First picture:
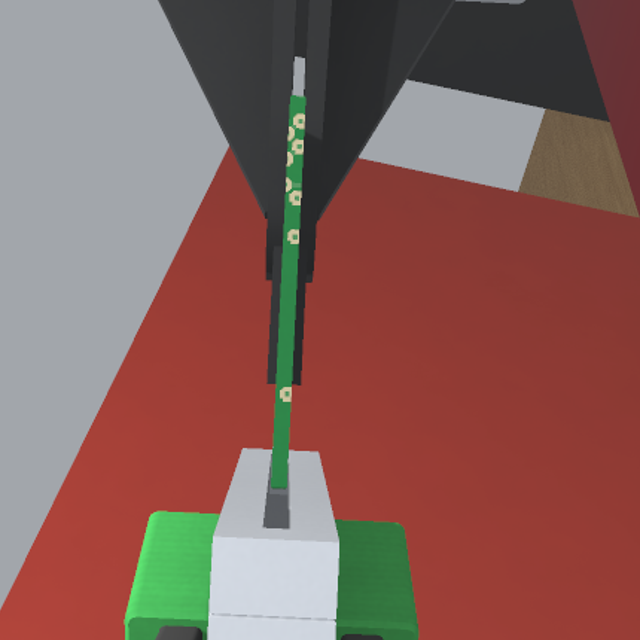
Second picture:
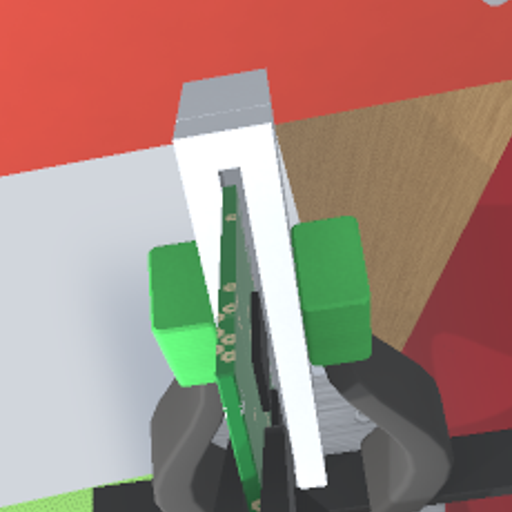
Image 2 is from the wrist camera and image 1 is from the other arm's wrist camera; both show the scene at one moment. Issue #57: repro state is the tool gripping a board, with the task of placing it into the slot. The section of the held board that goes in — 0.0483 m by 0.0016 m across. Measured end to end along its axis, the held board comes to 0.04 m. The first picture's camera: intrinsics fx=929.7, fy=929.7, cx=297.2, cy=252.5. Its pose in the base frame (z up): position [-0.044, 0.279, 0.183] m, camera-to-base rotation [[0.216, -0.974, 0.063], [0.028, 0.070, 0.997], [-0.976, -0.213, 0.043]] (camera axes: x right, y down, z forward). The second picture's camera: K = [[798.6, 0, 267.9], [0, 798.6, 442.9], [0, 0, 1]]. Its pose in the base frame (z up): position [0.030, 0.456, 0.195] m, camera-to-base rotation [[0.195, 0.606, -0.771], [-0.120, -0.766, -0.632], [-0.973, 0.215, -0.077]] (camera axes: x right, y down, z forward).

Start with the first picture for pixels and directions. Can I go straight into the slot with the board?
Yes. It's lined up and straight, so guide it straight in.
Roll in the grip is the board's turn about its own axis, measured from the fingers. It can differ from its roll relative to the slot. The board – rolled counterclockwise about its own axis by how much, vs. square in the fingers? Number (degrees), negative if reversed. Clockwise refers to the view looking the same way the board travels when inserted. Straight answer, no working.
0
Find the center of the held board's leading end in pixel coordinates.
x=280, y=453
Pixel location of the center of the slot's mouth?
x=279, y=483
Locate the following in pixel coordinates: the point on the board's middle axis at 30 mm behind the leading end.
x=292, y=215
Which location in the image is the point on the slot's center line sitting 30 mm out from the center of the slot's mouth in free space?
x=290, y=244
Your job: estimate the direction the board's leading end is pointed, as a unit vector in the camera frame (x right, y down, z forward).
[-0.05, 1.00, -0.07]
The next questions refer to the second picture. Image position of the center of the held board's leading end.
x=262, y=354
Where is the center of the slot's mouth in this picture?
x=262, y=340
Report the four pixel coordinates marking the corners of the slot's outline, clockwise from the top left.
x=217, y=170, x=240, y=166, x=296, y=468, x=278, y=471
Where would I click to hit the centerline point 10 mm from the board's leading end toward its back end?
x=264, y=397
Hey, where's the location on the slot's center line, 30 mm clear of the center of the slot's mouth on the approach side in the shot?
x=268, y=483
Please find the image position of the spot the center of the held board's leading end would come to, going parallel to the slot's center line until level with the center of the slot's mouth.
x=262, y=340
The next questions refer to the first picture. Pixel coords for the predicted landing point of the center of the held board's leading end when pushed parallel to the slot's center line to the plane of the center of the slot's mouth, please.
x=279, y=483
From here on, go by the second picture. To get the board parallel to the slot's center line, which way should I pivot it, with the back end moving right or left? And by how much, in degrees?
0 degrees
